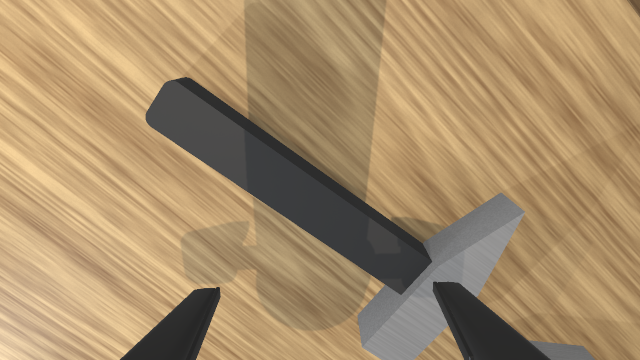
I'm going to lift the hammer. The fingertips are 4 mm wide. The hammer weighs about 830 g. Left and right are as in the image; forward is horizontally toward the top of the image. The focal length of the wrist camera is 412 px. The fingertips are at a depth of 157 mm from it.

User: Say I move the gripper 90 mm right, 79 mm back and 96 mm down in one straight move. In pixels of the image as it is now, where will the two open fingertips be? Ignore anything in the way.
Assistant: (397, 312) and (519, 309)

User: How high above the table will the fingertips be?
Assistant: 7 mm

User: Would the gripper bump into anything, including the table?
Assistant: Yes.

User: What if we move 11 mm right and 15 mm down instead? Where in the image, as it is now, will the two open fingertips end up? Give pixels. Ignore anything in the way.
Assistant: (254, 271) and (449, 266)

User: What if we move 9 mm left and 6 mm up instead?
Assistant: (191, 301) and (412, 295)
